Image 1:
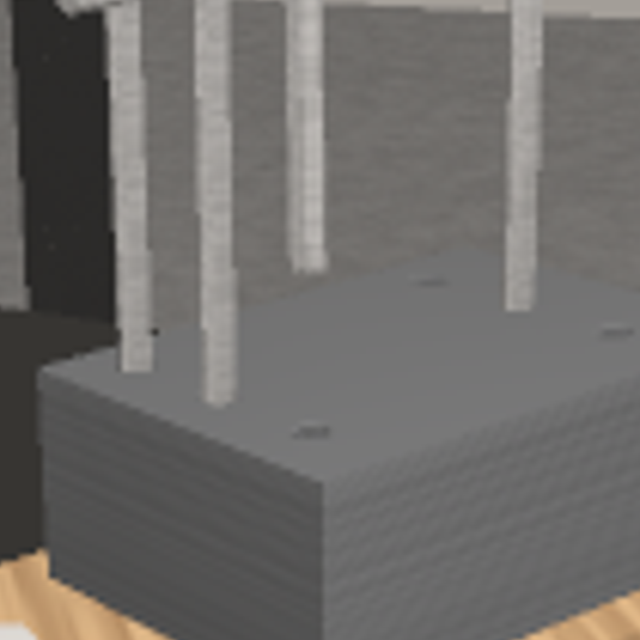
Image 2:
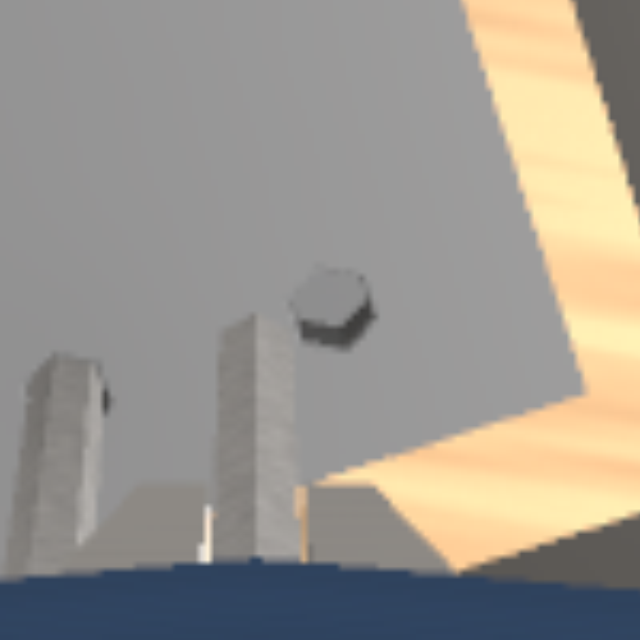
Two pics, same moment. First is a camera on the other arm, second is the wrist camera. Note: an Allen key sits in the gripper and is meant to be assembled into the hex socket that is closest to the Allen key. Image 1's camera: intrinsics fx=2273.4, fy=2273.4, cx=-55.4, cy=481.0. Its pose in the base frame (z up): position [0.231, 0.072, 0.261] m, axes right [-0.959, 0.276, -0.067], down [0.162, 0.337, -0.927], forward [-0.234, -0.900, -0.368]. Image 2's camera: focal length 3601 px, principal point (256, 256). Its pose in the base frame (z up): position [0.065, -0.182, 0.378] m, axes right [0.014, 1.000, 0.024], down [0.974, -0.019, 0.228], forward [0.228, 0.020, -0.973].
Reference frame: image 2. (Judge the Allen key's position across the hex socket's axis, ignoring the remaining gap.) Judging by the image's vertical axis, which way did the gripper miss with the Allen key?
Up
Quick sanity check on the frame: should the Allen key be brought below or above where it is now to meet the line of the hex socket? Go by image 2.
Below
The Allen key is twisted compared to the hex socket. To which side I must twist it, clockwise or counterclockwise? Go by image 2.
Counterclockwise
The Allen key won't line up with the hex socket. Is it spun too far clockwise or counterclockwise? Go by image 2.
It's spun 18° too far clockwise.
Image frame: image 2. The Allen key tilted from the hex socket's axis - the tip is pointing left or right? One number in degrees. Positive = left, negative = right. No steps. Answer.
-1
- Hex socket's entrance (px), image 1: (309, 431)
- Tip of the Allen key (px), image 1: (309, 269)
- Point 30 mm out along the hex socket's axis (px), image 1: (307, 197)
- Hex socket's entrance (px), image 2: (331, 309)
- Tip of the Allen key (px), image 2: (255, 351)
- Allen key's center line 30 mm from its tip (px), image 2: (255, 507)
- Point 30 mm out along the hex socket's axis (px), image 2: (355, 442)
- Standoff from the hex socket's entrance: 19.2 mm
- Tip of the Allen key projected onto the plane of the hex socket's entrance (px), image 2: (248, 273)
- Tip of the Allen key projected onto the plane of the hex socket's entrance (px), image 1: (310, 415)
